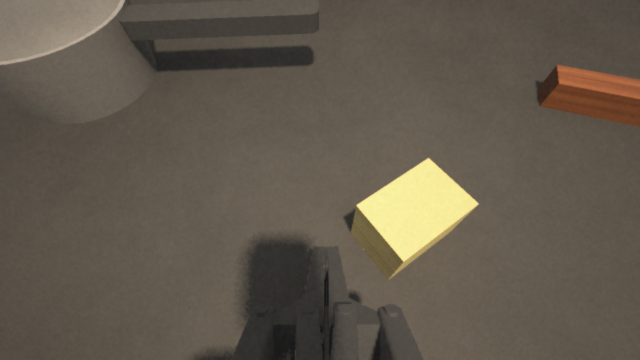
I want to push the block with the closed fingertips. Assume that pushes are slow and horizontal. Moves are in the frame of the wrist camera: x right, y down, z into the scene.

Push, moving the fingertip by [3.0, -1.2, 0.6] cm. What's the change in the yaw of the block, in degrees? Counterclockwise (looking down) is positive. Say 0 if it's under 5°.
0

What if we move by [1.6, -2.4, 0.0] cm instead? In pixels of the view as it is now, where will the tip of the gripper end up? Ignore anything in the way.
[357, 218]

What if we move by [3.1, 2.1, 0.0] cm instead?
[385, 304]

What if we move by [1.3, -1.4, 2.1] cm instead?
[347, 230]
